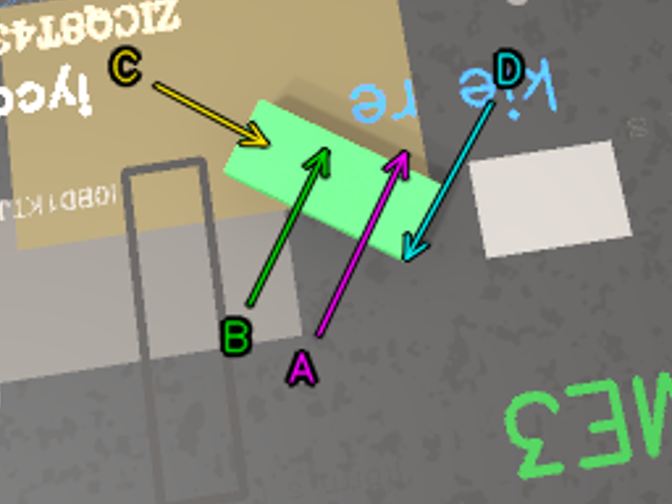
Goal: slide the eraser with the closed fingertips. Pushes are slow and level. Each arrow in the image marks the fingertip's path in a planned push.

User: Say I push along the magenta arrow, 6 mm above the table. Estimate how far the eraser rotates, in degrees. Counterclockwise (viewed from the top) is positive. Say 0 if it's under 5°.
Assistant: 57
